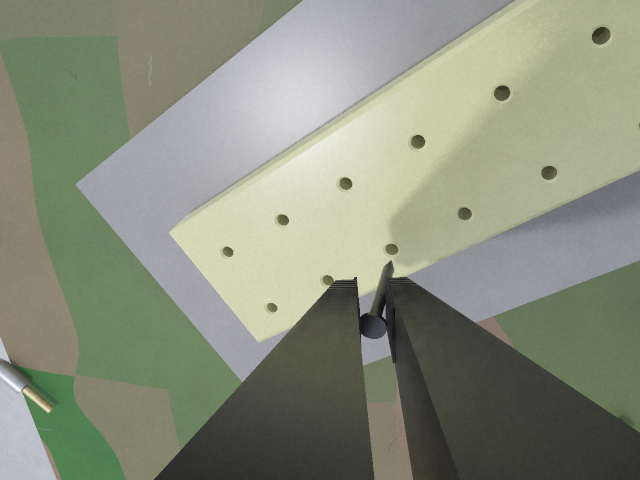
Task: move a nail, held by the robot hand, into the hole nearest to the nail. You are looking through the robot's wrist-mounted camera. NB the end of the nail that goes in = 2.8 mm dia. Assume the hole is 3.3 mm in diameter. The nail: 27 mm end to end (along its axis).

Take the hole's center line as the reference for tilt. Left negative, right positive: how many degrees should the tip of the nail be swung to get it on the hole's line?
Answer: 2°

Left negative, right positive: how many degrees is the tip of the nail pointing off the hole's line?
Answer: -2°

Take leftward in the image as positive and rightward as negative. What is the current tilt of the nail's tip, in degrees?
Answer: 2°

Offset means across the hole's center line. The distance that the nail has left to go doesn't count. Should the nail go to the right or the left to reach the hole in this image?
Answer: The left

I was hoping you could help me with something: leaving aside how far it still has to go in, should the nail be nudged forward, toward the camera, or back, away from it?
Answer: forward

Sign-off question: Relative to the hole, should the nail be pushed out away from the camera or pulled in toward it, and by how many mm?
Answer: In toward the camera, 2 mm

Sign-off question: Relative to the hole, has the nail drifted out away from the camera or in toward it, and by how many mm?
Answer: Out away from the camera, 2 mm
